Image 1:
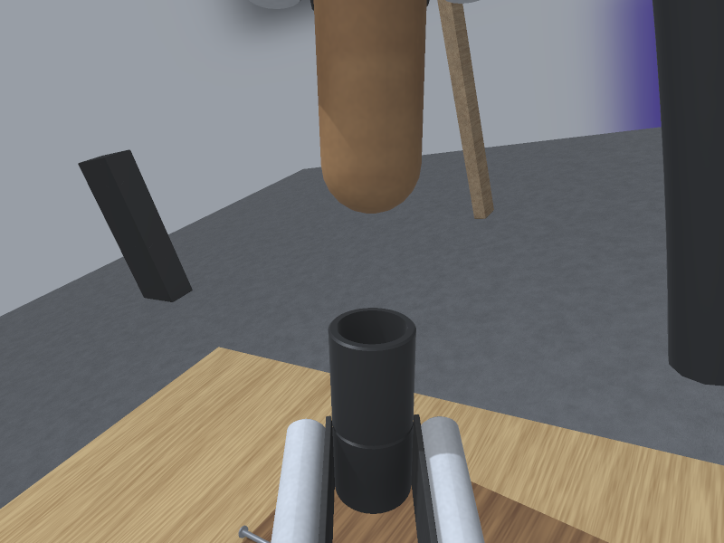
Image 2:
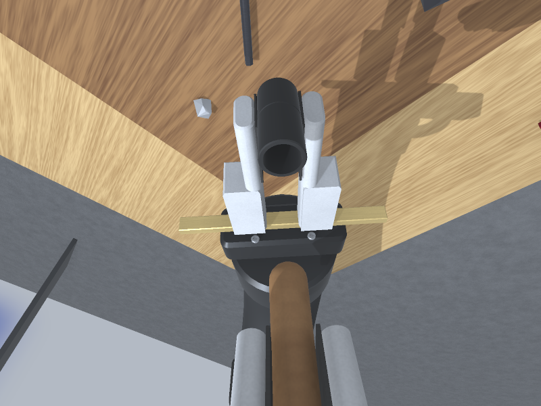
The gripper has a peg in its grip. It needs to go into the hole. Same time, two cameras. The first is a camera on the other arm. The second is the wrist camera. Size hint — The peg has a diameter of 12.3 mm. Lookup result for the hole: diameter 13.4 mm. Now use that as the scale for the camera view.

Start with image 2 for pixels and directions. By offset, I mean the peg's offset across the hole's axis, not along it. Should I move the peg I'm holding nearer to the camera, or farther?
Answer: I should move it nearer.
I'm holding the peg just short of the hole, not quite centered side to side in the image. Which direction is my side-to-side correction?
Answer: Rightward.
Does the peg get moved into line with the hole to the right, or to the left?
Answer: right
